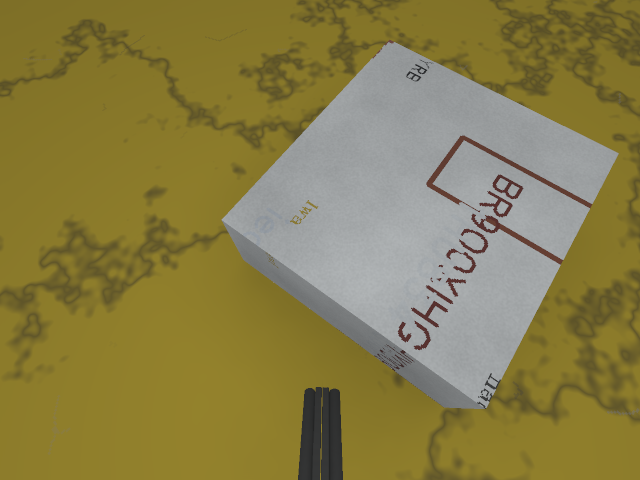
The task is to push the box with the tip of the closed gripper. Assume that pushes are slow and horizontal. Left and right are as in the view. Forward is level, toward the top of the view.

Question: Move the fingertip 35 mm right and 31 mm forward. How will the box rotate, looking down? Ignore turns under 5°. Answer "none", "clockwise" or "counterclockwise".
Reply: counterclockwise

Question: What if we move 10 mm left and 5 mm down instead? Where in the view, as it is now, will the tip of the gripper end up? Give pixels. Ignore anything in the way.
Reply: [289, 403]

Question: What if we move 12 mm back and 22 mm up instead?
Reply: [322, 462]
